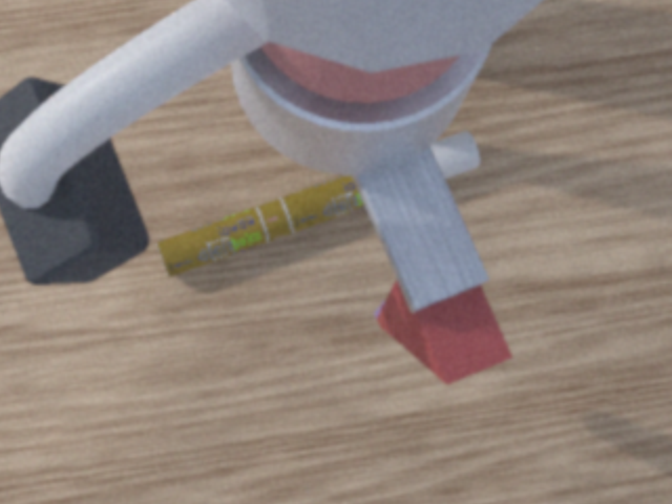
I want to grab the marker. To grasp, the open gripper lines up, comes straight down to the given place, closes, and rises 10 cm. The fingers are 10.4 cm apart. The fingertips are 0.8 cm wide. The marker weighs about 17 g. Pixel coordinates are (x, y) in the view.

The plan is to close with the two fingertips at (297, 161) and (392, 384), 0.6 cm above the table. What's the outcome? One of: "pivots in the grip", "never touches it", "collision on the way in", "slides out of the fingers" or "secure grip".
secure grip
